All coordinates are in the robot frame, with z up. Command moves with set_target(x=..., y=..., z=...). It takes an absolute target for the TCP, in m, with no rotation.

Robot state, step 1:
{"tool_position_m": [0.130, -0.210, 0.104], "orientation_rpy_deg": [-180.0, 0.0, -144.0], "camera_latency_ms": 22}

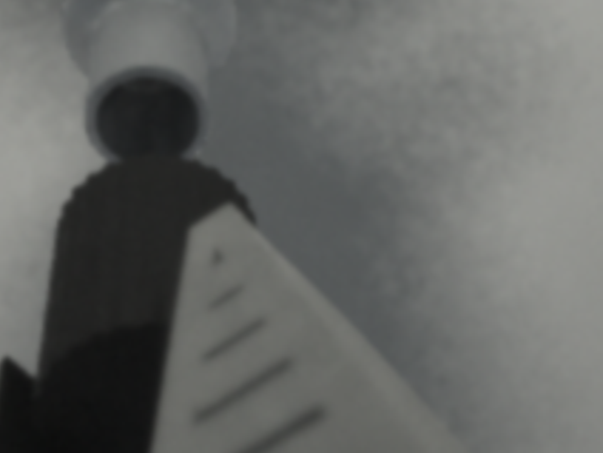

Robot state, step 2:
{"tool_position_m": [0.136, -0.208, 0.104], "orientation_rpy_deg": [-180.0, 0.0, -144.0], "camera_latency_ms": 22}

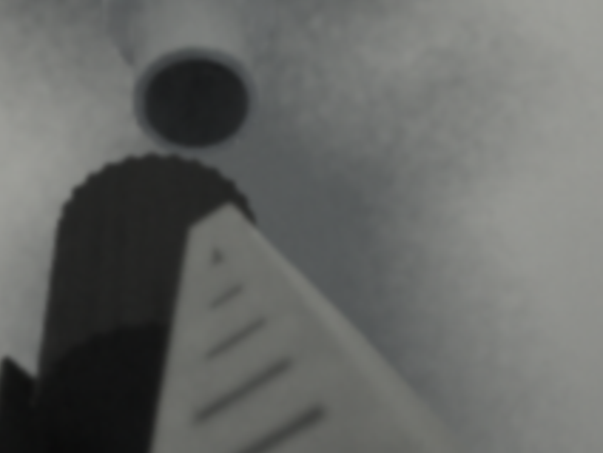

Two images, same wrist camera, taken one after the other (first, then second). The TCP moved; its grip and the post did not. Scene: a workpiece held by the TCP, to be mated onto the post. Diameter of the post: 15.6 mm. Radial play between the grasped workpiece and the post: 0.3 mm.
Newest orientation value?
[-180.0, 0.0, -144.0]
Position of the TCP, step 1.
[0.130, -0.210, 0.104]
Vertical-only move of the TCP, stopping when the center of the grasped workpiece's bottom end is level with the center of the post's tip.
set_target(x=0.136, y=-0.208, z=0.086)
